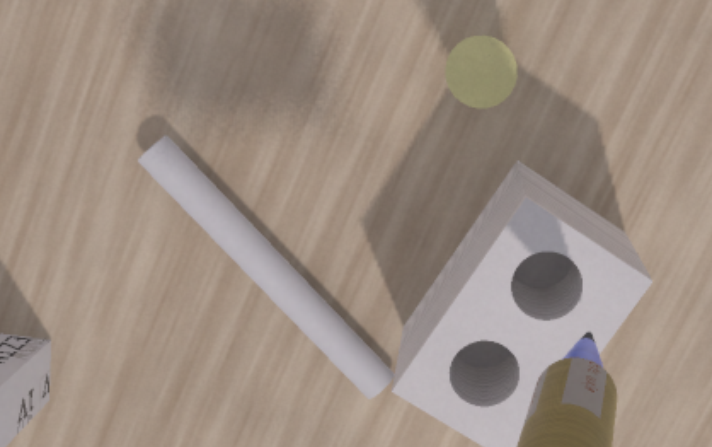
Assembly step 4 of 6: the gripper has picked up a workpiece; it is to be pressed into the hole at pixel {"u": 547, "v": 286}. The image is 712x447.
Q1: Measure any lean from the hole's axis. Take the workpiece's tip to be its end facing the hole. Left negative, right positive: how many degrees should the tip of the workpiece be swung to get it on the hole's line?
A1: -9°
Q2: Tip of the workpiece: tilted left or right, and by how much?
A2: Right by 9°
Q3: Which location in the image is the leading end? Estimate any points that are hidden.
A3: (588, 334)
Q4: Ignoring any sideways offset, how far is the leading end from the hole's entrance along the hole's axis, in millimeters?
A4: 9.5 mm
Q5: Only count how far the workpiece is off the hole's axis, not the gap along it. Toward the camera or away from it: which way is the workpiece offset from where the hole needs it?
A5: Away
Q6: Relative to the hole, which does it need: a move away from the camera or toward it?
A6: toward
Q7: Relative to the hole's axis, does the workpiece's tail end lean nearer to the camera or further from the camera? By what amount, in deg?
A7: Nearer, 3°
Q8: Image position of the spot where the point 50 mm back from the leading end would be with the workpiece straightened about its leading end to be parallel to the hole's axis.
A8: (614, 416)
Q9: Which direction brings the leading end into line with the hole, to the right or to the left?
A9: Left
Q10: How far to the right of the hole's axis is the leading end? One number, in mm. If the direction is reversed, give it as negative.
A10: 6.8
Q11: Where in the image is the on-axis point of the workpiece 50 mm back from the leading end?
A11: (572, 413)
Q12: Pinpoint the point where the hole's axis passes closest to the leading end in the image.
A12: (549, 297)
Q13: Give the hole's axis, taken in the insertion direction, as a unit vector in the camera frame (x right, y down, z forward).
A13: [-0.05, -0.28, 0.96]
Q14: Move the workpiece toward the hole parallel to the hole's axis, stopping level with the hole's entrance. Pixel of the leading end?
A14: (584, 322)
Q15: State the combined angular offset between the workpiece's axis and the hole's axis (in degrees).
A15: 10°
